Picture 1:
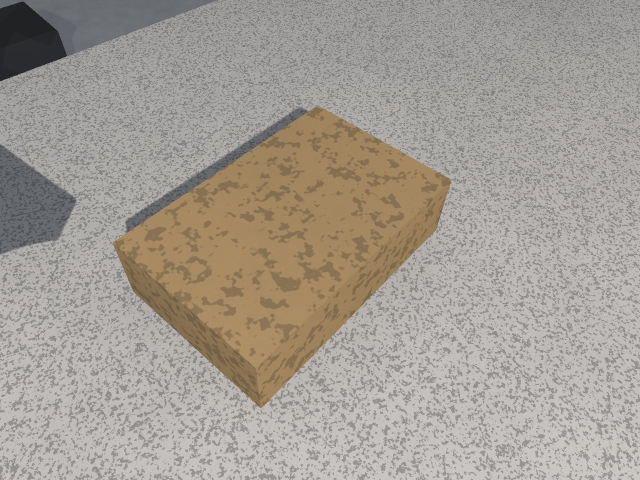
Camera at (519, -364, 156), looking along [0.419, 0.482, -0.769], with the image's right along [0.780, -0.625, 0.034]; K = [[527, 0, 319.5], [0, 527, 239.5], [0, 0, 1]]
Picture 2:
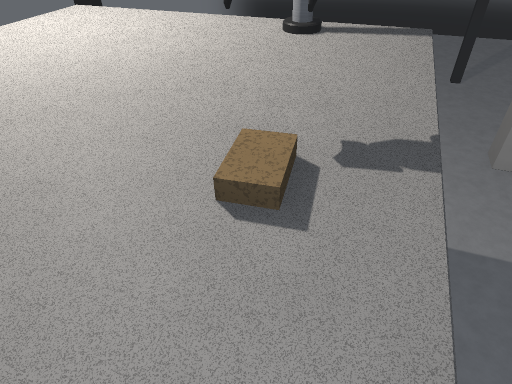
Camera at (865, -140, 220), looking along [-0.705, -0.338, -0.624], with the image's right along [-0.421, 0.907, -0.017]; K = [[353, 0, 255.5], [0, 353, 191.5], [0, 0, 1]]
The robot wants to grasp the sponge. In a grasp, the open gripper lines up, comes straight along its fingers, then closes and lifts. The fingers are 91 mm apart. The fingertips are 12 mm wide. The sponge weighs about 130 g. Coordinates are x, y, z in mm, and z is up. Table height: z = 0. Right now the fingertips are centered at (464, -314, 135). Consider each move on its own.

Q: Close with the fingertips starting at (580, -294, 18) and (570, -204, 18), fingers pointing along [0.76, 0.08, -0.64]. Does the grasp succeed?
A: No.

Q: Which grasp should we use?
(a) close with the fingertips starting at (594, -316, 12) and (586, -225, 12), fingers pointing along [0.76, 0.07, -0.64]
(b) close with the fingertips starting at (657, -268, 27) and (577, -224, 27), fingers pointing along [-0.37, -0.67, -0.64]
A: (a)
